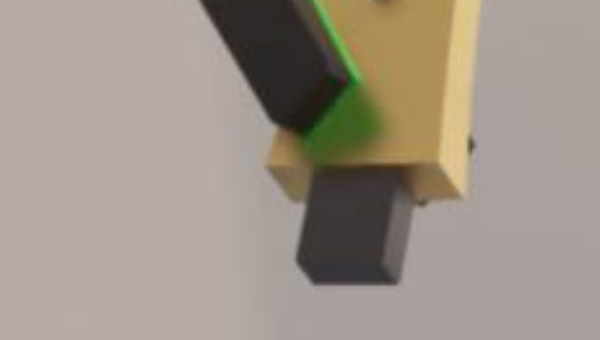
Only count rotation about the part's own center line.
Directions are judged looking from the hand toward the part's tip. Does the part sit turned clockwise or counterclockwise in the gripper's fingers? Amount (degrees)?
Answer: counterclockwise, 27°
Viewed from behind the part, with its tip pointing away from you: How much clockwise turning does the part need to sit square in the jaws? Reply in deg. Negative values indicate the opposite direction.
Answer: 27
